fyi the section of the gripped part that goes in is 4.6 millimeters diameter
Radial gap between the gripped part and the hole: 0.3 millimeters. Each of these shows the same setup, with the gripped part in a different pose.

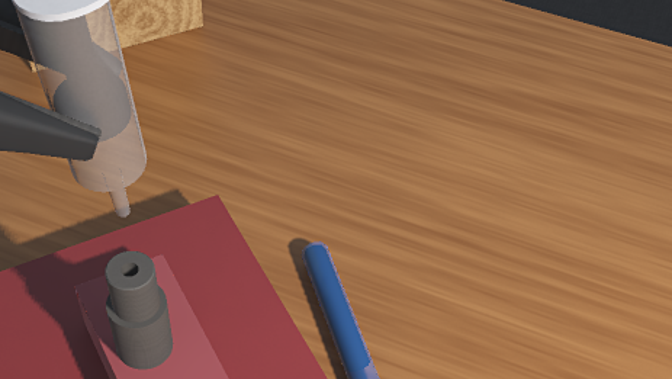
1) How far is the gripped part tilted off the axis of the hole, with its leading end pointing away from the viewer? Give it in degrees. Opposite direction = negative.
0
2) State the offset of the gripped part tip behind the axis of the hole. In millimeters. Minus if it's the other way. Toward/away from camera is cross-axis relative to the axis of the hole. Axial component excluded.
-3.1
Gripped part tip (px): [123, 211]
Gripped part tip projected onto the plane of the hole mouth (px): [135, 277]

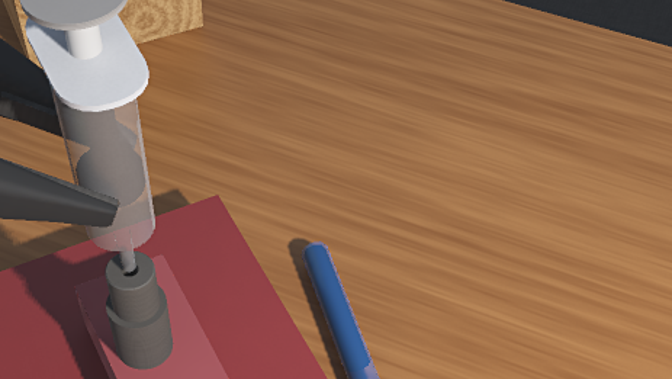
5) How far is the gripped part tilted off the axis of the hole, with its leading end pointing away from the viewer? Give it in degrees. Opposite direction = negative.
0
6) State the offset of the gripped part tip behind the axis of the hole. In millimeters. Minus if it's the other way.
0.0
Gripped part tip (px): [129, 266]
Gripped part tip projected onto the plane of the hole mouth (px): [129, 269]

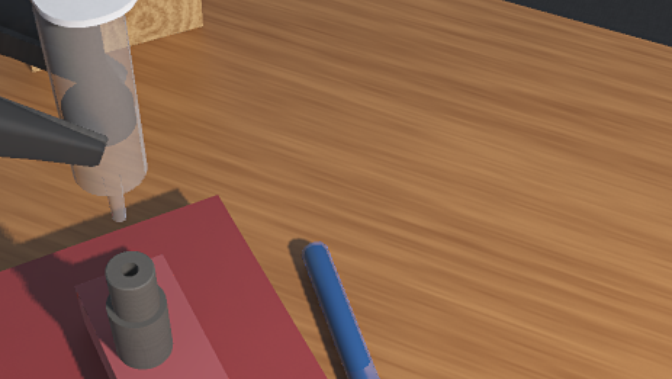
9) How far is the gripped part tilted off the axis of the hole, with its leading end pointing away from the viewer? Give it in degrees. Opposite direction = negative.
0
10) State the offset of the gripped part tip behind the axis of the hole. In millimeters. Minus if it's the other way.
0.0
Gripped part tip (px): [119, 217]
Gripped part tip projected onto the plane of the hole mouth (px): [129, 269]

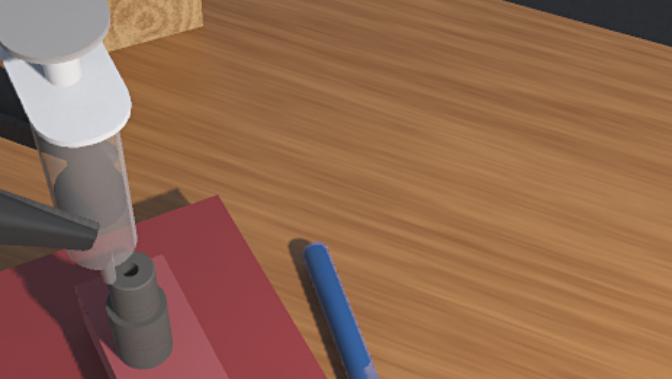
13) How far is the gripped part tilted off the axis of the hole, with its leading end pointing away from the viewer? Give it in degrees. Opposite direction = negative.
4
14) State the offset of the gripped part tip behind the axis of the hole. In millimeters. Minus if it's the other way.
-7.8
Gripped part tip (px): [109, 278]
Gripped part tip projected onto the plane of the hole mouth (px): [113, 295]
